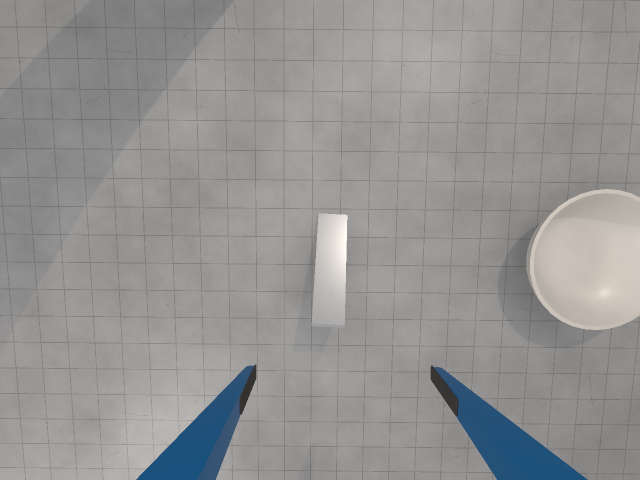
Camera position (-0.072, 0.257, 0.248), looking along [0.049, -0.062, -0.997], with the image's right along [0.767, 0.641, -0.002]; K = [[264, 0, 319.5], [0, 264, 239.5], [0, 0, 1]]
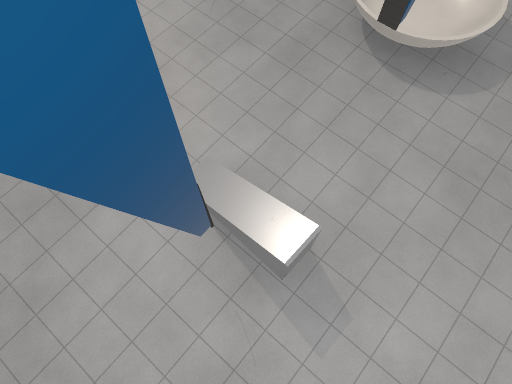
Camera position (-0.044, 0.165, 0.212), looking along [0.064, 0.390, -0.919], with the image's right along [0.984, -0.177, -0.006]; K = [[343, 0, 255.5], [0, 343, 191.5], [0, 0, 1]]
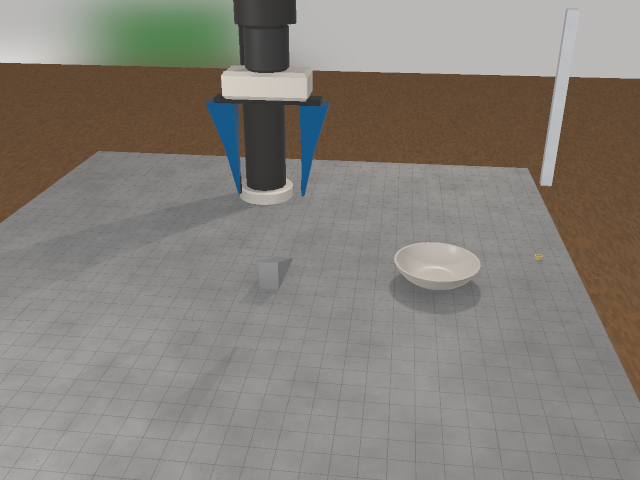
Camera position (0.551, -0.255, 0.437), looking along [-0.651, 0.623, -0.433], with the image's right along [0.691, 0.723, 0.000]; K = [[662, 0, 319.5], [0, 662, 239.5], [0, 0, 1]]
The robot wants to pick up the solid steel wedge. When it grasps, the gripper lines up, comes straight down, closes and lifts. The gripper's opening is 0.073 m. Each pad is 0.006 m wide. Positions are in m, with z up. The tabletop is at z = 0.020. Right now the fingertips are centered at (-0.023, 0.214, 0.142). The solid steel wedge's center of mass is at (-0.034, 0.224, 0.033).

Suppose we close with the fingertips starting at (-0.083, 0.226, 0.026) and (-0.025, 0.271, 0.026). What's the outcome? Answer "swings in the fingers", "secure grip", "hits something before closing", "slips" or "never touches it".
secure grip
